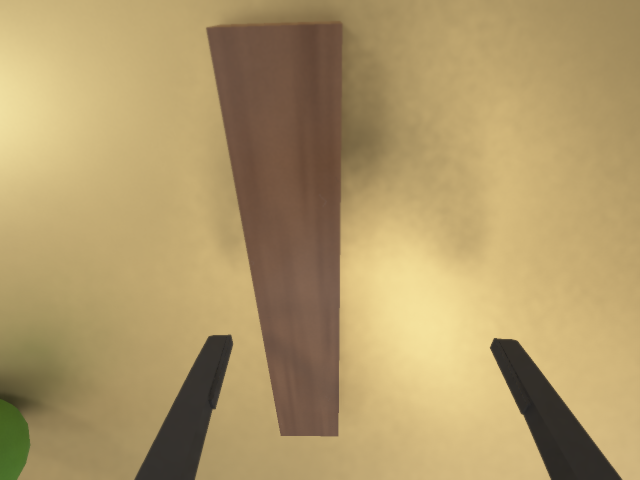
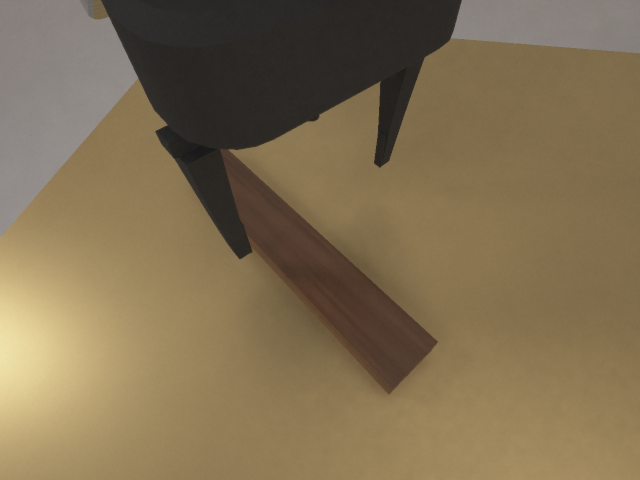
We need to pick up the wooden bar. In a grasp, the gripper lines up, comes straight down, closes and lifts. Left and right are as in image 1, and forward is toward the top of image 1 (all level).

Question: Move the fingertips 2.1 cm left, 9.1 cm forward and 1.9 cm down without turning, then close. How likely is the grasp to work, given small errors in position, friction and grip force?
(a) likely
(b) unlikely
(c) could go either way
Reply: c

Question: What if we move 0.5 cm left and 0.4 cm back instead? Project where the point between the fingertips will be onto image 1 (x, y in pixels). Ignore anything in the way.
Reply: (347, 349)

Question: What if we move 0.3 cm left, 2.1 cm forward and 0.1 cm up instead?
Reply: (356, 297)

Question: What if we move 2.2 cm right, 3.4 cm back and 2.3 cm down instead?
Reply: (401, 349)

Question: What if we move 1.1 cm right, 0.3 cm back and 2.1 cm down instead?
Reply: (383, 302)
